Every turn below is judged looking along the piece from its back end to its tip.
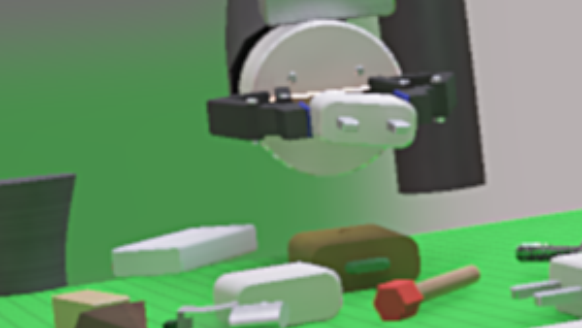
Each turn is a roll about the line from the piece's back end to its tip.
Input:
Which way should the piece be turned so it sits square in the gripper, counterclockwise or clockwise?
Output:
Clockwise
